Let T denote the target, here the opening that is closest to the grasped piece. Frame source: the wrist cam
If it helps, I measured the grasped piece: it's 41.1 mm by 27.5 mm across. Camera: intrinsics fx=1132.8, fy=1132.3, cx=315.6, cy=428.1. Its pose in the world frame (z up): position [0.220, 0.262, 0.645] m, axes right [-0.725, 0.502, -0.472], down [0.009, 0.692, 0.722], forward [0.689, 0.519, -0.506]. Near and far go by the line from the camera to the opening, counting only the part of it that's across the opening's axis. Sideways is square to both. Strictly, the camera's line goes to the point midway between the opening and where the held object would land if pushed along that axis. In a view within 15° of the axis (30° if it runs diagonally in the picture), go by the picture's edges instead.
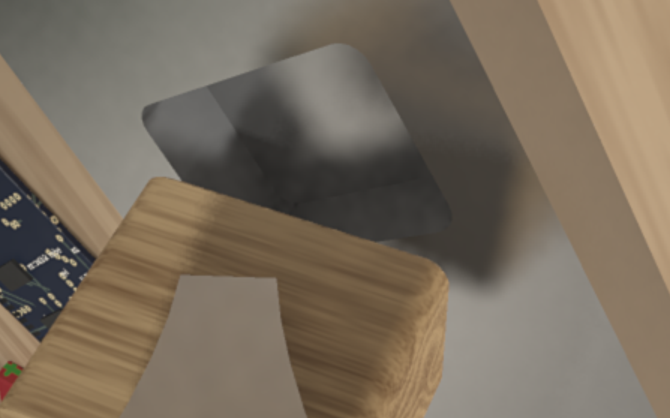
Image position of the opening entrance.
(289, 166)
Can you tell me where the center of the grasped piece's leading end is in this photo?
(301, 280)
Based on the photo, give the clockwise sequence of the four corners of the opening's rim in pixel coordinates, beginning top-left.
(132, 110), (355, 36), (461, 228), (239, 264)
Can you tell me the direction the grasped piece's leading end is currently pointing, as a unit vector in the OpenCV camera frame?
[0.41, -0.81, 0.43]
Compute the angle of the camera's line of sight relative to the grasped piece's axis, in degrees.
58
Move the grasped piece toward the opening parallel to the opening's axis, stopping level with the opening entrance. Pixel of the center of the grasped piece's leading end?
(341, 225)
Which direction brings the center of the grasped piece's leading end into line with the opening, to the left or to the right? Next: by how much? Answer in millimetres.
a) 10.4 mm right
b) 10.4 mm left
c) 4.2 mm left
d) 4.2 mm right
b
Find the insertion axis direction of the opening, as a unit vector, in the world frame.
[0.00, 0.00, -1.00]
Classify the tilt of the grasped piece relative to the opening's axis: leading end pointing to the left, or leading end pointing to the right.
Left
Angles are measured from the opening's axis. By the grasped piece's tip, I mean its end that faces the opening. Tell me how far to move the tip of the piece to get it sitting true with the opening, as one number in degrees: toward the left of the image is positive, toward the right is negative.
-6°
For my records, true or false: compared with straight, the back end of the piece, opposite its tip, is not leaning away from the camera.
False
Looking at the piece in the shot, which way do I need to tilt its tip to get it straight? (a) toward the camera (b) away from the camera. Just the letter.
b
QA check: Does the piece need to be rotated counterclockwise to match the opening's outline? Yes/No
Yes
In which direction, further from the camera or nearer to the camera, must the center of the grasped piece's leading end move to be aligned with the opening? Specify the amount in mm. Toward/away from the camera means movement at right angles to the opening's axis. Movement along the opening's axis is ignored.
2.8 mm nearer
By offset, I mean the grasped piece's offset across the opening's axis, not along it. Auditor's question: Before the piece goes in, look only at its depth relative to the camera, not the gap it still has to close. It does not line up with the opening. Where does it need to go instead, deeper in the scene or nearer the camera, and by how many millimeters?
Nearer the camera, 2.8 mm
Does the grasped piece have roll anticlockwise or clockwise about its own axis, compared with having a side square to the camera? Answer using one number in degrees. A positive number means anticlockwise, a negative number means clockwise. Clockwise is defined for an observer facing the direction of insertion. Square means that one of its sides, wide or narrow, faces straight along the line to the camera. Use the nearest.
+21
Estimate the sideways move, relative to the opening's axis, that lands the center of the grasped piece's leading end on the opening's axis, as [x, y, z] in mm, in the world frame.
[2.5, -10.5, 0.0]
